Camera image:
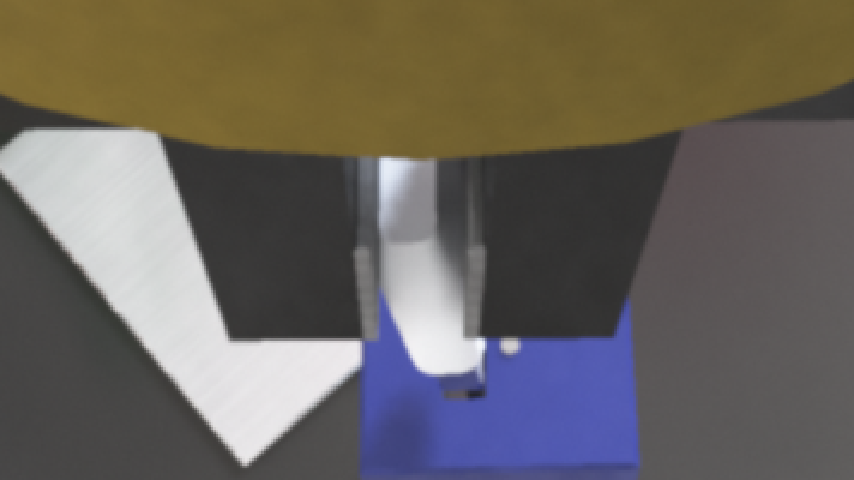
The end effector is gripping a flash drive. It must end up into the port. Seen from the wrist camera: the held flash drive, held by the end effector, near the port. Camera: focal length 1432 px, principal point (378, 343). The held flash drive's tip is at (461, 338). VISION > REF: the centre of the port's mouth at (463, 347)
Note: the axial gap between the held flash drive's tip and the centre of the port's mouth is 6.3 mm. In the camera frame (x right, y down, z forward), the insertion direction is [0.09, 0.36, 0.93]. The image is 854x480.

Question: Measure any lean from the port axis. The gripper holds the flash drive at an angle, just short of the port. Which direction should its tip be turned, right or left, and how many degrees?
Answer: Left, 5 degrees

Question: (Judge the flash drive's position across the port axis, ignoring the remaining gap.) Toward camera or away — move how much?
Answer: 1.4 mm away from the camera.

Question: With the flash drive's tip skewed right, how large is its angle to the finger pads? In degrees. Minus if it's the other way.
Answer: +8

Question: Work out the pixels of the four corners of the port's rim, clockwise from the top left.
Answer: (441, 297), (483, 296), (486, 398), (442, 399)

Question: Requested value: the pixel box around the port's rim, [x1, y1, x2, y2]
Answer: [441, 296, 486, 399]

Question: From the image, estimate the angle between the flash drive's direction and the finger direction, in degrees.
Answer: 8

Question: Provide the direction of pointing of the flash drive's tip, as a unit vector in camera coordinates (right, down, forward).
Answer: [0.17, 0.35, 0.92]

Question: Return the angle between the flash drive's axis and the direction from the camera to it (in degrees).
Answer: 22

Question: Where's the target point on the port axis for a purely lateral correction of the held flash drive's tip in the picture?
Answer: (461, 326)

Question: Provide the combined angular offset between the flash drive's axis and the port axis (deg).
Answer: 5
